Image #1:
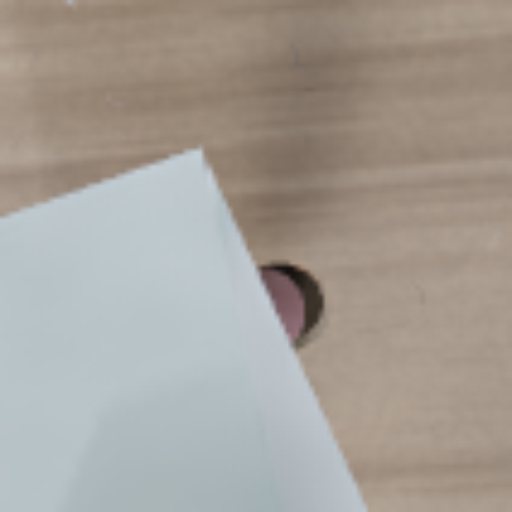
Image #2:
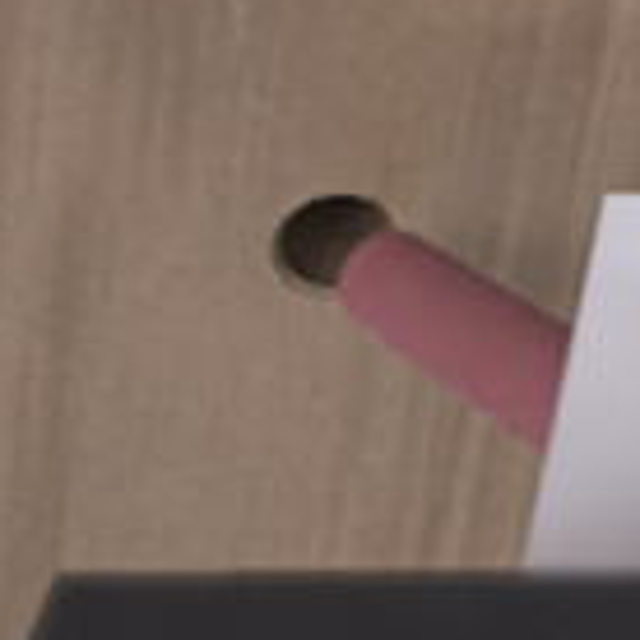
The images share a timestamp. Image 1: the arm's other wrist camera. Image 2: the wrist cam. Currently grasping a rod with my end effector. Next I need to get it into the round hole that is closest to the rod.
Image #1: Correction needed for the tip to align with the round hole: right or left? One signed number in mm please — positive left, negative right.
-1.0
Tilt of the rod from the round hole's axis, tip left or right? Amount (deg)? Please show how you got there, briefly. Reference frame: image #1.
Tip at (264, 309)
10 mm back along its center line: (215, 333)
If it were straight, that would be at (274, 379)
The difference has a component of 51.5 px left
At about 16.66 px/mm, that's 51.5 / 16.66 = 3.1 mm
Its back end leans asin(3.1 / 10) = 18° that way, so its tip points right
Final answer: Right, 18°
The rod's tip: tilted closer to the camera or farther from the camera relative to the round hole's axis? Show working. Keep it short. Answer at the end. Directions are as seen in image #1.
Tip at (264, 309)
10 mm back along its center line: (215, 333)
If it were straight, that would be at (274, 379)
The difference has a component of 45.7 px closer to the camera
At about 15.01 px/mm, that's 45.7 / 15.01 = 3.0 mm
Its back end leans asin(3.0 / 10) = 17° that way, so its tip points farther from the camera
Final answer: Farther
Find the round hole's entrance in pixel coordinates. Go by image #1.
(279, 306)
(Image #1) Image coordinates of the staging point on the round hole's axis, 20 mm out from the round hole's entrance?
(302, 453)
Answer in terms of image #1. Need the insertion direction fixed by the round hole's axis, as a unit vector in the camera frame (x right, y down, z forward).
[0.13, -0.28, 0.95]
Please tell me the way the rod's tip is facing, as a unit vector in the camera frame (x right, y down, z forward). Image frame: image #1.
[0.48, -0.01, 0.88]
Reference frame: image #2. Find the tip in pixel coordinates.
(389, 281)
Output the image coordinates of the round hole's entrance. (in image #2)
(339, 246)
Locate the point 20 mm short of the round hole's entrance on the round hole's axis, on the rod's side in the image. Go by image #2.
(380, 506)
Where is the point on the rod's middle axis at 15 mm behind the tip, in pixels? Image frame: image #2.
(532, 373)
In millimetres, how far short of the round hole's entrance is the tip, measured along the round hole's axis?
4.5 mm
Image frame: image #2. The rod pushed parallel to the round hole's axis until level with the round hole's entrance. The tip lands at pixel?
(380, 230)
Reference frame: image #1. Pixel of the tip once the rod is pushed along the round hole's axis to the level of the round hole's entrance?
(260, 281)
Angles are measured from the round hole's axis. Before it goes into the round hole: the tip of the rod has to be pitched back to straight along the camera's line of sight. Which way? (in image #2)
Toward the lens
